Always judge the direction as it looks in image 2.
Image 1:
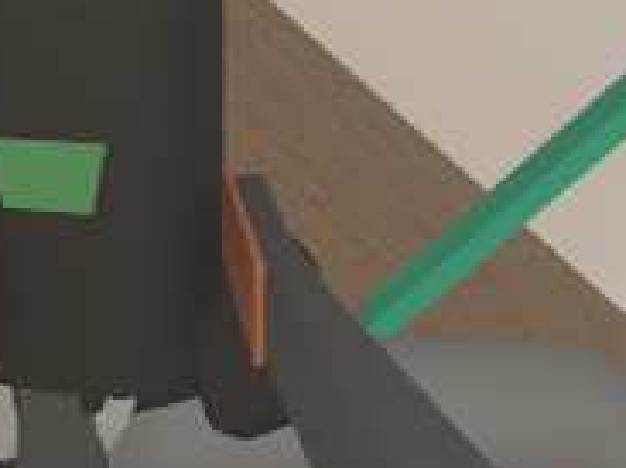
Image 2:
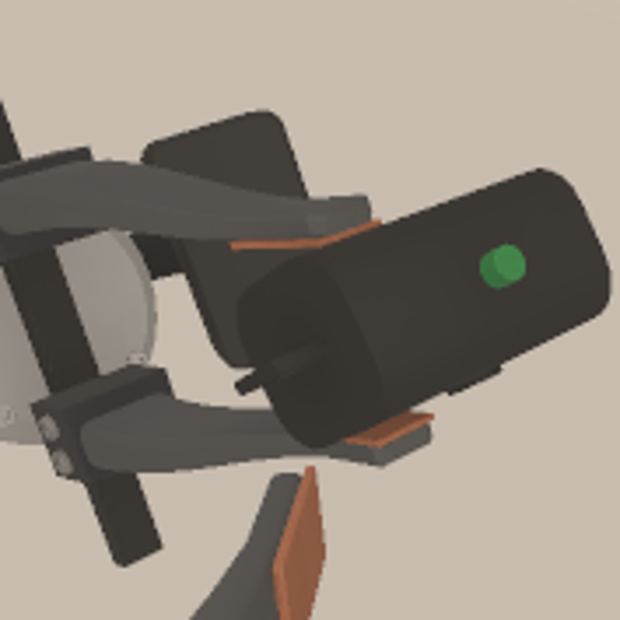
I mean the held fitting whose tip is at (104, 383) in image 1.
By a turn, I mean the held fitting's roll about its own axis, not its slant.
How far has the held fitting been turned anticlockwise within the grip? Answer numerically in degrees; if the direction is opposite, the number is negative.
18
